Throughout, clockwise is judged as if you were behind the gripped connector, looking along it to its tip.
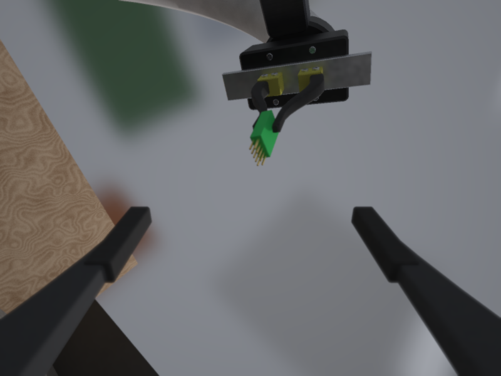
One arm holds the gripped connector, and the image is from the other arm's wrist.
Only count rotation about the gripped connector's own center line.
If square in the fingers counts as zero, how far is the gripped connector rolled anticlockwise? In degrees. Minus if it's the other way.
-9
